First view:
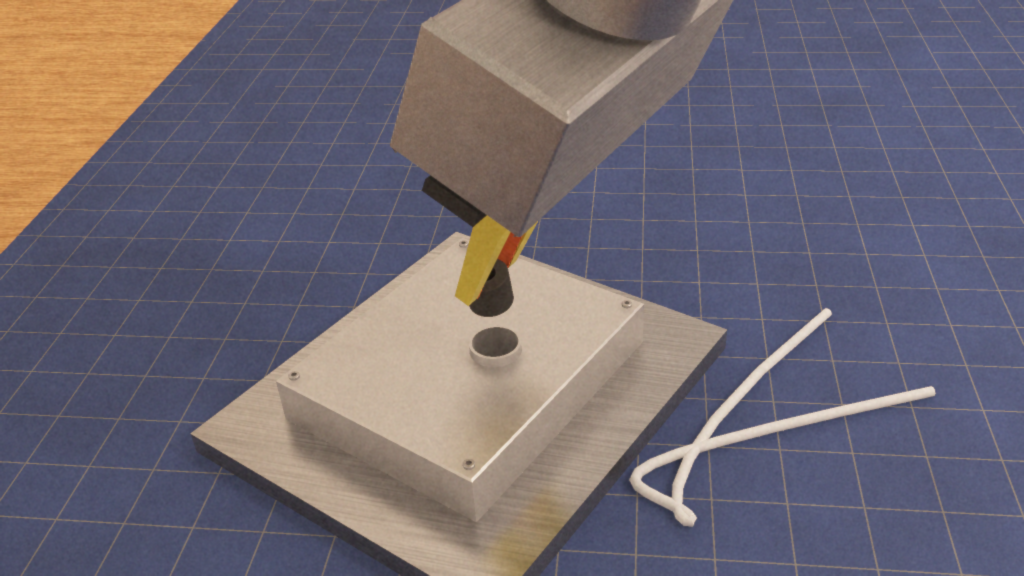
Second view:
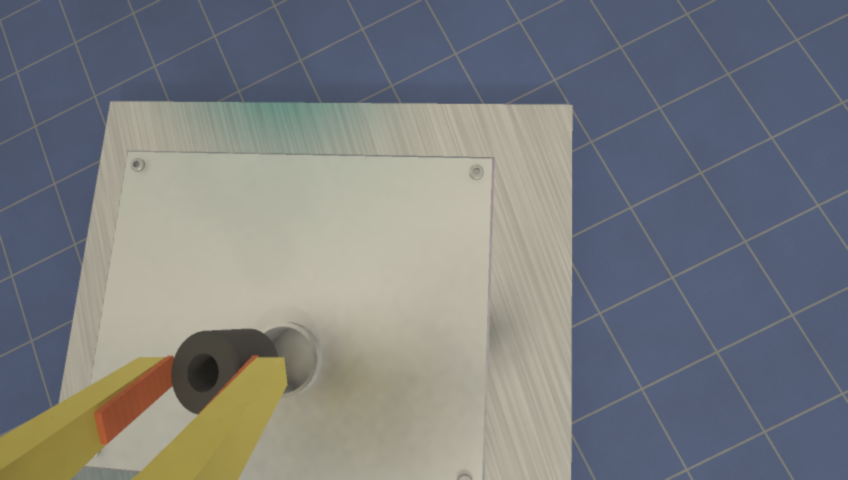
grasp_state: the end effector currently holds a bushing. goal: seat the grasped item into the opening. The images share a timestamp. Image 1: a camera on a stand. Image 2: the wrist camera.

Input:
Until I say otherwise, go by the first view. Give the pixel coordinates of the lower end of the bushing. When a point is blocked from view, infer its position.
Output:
(491, 299)

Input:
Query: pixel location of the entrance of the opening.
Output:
(495, 341)

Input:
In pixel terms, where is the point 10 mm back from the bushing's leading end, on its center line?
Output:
(487, 282)

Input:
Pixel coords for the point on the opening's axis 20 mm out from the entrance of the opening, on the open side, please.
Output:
(491, 303)

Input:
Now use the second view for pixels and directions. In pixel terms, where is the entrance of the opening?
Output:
(281, 359)

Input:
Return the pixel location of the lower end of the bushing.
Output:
(246, 365)

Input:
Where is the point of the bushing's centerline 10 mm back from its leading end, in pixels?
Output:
(219, 369)

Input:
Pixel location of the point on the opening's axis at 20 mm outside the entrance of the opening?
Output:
(251, 365)

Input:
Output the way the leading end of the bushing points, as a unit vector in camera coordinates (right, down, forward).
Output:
[0.29, 0.14, 0.95]

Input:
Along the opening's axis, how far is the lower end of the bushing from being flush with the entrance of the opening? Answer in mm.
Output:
22 mm

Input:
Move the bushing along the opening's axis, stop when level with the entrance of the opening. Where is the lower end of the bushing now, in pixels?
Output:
(280, 359)

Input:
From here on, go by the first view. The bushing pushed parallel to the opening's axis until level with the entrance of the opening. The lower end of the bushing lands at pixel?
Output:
(494, 342)

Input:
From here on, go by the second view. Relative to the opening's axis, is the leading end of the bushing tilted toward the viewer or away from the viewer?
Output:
toward

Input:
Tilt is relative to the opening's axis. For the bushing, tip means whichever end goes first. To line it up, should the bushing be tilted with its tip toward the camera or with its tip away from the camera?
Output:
Tilt it 11.7° with its tip away from the camera.

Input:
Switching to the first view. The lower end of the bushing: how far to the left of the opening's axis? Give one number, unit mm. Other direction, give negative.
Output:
0
